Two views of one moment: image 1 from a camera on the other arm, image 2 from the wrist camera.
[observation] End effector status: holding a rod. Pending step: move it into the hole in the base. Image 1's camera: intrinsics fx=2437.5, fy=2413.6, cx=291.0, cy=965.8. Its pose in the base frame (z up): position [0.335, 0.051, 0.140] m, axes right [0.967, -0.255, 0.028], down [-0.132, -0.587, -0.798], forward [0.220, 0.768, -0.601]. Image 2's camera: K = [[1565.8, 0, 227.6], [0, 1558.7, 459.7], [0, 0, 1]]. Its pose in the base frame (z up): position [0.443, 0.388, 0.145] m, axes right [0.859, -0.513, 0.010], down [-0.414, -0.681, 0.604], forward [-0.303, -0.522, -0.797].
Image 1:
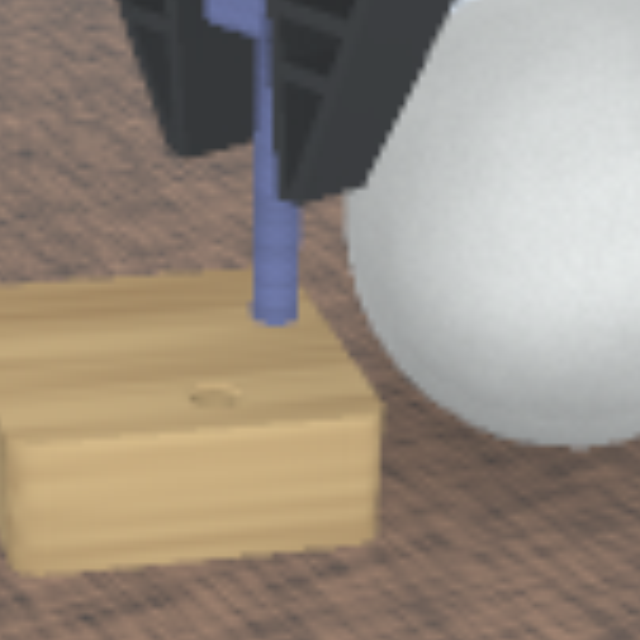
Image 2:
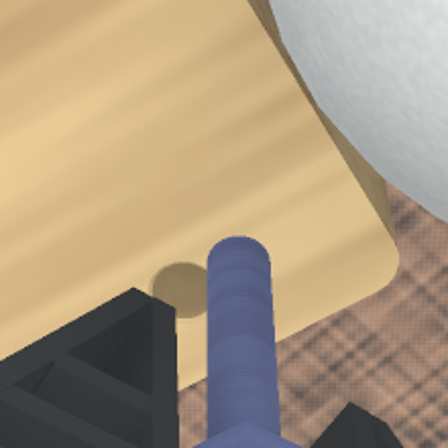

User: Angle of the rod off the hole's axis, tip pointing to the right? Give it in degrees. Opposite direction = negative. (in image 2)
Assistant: 0
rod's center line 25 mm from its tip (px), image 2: [243, 431]
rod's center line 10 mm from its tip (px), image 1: [276, 237]
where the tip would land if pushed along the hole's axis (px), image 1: [272, 377]
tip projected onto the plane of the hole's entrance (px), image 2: [237, 220]
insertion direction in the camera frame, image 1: [-0.03, 0.80, 0.60]
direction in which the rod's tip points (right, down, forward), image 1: [-0.03, 0.80, 0.60]
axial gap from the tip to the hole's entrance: 8.0 mm
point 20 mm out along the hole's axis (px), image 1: [217, 237]
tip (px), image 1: [274, 316]
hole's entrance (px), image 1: [215, 396]
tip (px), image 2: [238, 263]
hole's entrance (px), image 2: [184, 293]
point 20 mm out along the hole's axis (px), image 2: [181, 415]
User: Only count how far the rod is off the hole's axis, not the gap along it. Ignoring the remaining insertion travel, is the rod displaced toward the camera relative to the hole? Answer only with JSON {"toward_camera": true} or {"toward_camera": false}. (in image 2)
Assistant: {"toward_camera": true}
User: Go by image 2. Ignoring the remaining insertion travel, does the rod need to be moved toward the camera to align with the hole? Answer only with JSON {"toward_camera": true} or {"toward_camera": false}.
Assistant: {"toward_camera": false}
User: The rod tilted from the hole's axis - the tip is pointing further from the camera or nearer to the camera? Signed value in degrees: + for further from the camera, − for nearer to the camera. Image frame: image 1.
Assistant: 0
